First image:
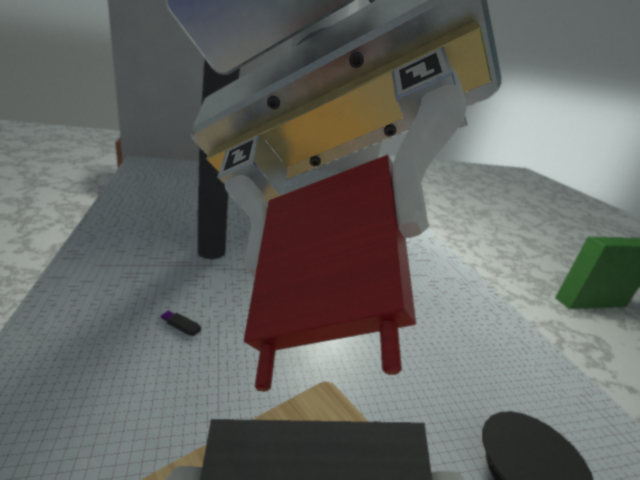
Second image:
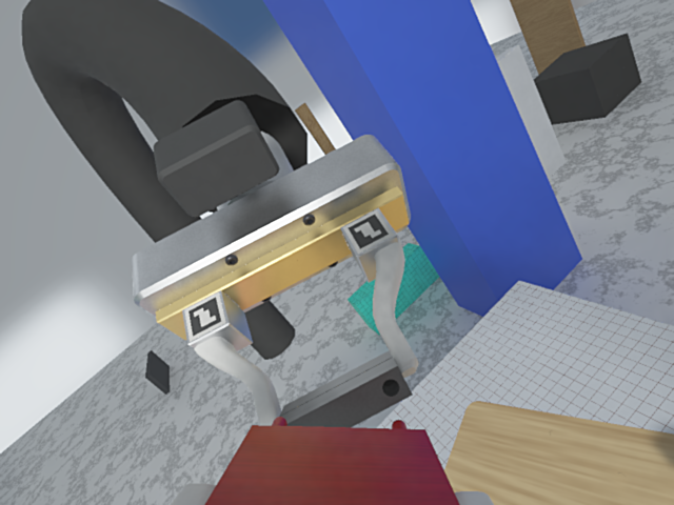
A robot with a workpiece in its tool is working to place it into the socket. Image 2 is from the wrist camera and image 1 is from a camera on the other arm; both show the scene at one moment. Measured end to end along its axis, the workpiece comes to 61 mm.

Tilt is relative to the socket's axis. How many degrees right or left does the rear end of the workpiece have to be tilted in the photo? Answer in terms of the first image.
2° left.
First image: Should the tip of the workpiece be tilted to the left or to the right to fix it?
The tip should be tilted to the right.
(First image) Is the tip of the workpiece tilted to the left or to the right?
The tip is tilted to the left.
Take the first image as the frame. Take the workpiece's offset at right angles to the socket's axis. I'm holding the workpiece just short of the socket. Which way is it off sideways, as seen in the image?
Right.
